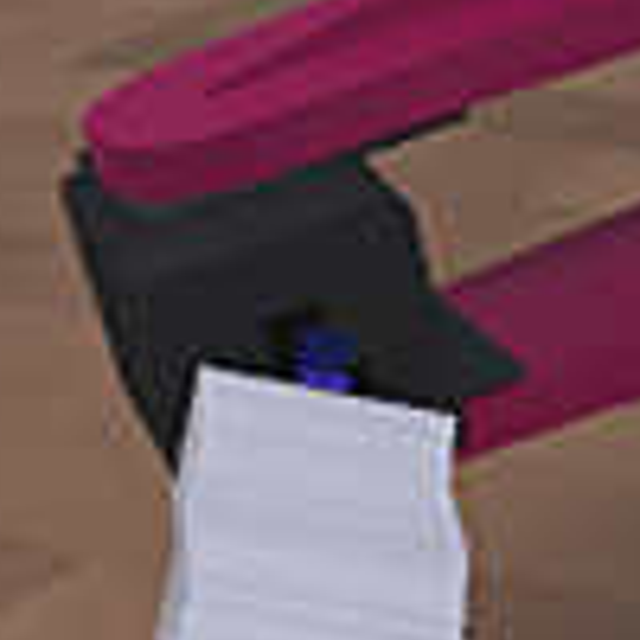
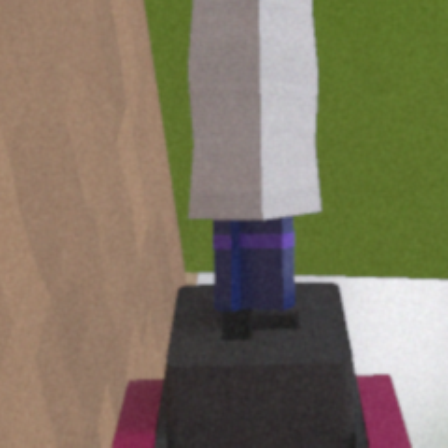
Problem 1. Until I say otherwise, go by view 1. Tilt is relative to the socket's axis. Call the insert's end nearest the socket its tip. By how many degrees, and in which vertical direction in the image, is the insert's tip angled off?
4° up
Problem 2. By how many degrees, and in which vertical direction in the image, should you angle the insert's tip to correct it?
4° down
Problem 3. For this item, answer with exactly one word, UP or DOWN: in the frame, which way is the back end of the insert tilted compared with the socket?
DOWN
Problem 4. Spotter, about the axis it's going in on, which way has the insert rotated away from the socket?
Clockwise
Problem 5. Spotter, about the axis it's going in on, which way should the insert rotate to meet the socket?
Counterclockwise
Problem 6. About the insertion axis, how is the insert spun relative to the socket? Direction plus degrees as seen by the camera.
CW 26°
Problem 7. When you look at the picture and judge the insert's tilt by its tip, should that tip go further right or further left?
The tip should go further left.
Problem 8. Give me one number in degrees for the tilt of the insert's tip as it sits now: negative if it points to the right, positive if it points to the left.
-17°
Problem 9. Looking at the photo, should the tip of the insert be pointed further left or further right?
It should be pointed further left.
